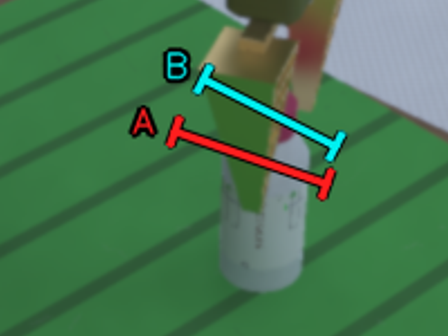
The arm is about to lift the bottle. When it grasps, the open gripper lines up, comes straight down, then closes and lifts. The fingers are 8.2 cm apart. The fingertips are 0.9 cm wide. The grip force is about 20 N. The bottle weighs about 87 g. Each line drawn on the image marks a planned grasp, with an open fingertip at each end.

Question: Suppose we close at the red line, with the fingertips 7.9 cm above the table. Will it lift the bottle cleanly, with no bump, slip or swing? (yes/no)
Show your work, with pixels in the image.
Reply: Open fingertips: (174, 131) and (326, 183)
Way in: clear.
The fingers overlap it by 2.3 cm from their tips.
They meet a corner or a slope.
That's too steep for friction to hold.
Answer: no
